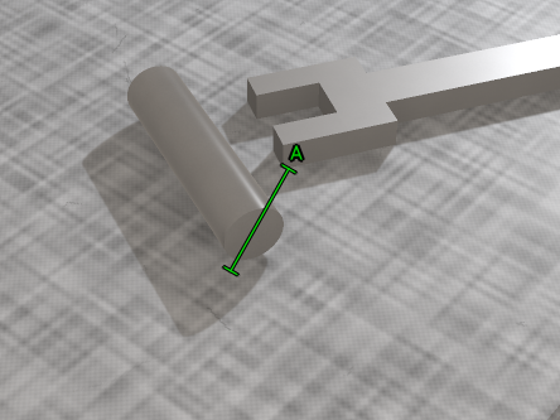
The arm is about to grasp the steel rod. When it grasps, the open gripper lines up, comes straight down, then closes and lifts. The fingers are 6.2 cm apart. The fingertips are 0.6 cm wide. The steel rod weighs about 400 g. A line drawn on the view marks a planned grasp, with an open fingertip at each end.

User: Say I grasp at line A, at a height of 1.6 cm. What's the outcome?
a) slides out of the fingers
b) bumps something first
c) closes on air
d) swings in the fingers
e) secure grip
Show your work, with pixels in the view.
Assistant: Open fingertips: [230, 270] and [288, 168]
Way in: clear.
The fingers overlap it by 1.0 cm from their tips.
They meet a corner or a slope.
That's too steep for friction to hold.
Answer: a
